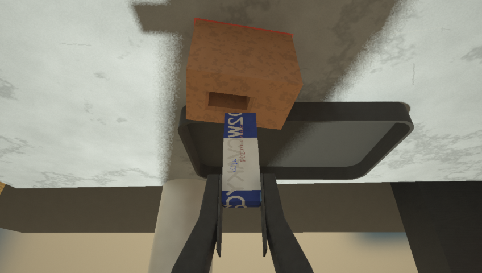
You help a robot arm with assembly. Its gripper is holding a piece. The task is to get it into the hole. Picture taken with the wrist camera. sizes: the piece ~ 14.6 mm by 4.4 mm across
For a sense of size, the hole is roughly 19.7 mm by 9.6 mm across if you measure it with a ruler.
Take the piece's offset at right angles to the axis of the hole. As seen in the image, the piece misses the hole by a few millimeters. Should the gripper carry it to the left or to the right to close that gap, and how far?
To the left, 5.5 mm
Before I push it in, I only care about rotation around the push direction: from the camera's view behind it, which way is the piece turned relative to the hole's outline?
Counterclockwise
